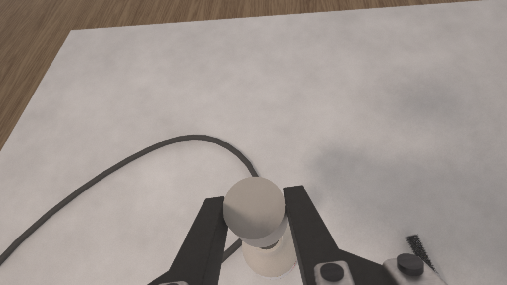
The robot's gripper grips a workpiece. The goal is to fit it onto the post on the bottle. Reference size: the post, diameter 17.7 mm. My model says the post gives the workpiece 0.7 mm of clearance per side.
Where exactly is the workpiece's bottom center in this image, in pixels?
(260, 218)
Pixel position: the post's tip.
(266, 234)
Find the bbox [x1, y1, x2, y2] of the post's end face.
[249, 218, 282, 252]
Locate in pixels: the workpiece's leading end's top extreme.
(260, 192)
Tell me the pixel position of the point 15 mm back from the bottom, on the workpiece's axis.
(255, 209)
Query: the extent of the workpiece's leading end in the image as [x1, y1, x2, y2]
[234, 192, 287, 247]
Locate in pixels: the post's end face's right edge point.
(282, 234)
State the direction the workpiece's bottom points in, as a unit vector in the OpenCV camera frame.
[0.15, 0.49, 0.86]
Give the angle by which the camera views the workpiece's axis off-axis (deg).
15 deg
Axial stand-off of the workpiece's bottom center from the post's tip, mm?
Can't tell exactly when looking along the axis: about 27 to 43 mm. A look from the side would settle it.
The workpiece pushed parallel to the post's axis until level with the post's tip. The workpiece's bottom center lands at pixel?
(266, 234)
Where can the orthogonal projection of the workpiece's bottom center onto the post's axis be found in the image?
(260, 218)
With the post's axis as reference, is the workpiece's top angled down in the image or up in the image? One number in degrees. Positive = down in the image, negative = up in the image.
0
